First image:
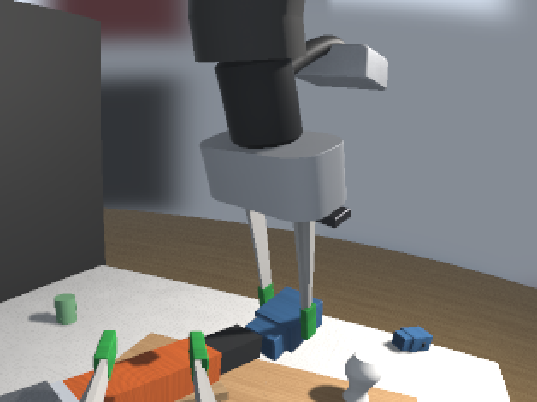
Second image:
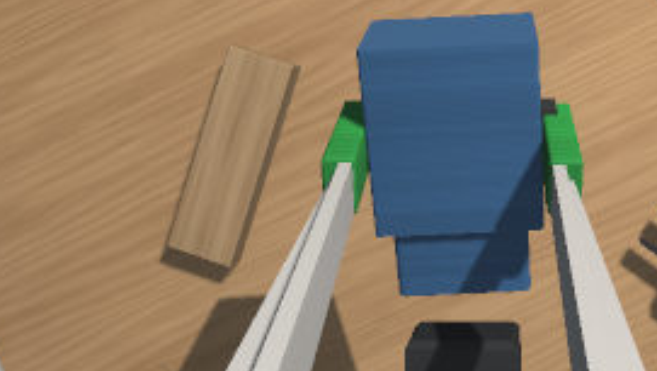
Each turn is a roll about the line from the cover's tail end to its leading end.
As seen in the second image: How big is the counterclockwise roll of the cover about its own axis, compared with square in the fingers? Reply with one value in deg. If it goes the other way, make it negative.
0
